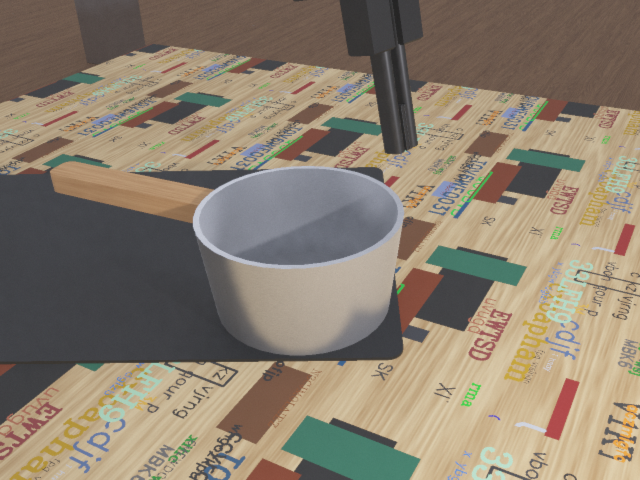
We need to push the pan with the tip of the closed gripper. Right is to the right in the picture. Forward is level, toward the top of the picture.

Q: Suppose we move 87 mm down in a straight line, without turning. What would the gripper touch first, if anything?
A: The pan
